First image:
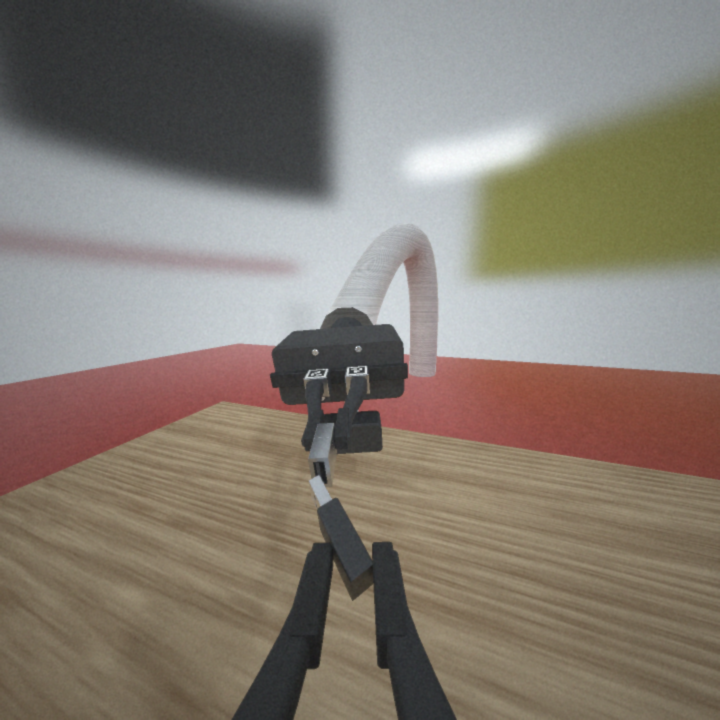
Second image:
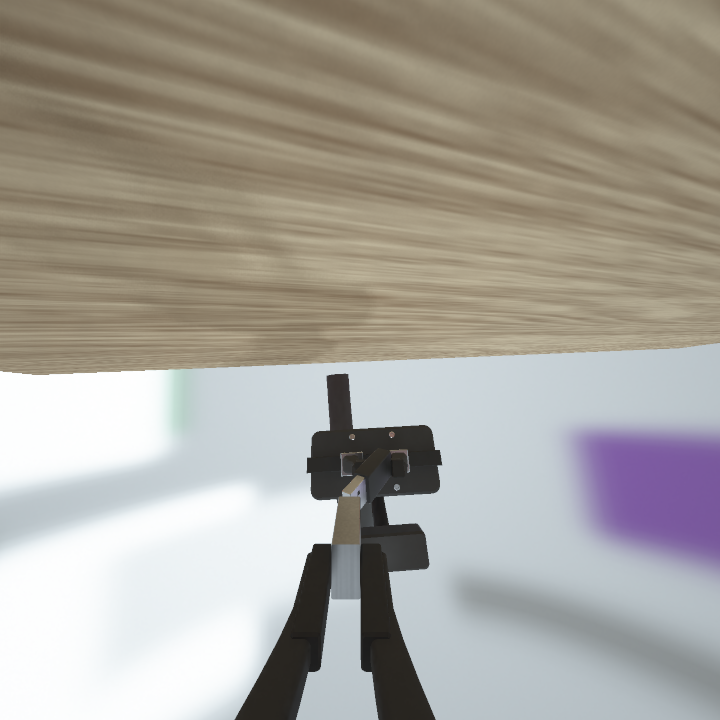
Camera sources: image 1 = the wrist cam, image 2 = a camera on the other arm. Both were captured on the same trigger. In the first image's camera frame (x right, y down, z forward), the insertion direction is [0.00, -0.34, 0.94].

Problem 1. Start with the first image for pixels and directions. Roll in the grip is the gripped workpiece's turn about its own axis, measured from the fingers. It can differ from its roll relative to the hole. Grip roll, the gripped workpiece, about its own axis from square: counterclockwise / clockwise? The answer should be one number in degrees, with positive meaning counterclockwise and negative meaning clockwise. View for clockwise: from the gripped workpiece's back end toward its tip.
0
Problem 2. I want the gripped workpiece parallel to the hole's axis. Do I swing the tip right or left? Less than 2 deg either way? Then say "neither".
Right
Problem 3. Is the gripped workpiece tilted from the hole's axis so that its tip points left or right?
Left
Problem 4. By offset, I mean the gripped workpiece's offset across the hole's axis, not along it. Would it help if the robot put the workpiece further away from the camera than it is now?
No
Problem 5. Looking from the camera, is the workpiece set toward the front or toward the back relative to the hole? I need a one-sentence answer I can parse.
It is set toward the back.
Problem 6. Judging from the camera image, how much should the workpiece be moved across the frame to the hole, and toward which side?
1.0 mm toward the right
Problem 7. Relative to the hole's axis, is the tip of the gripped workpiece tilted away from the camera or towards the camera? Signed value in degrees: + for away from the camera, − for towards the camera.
-1
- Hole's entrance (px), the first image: [320, 473]
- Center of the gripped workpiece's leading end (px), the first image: [315, 486]
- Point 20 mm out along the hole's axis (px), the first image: [311, 518]
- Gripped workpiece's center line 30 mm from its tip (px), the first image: [353, 564]
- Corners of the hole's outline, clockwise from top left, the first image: [312, 462], [324, 461], [327, 483], [316, 484]
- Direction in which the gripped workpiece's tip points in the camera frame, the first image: [-0.53, -0.41, 0.74]
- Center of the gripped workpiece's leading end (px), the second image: [347, 505]
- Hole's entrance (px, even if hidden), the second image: [349, 517]
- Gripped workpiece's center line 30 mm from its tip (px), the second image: [380, 466]
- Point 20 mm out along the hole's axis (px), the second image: [351, 489]
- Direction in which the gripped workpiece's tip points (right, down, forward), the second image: [-0.52, 0.17, -0.84]
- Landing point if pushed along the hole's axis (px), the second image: [346, 515]
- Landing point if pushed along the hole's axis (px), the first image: [317, 474]
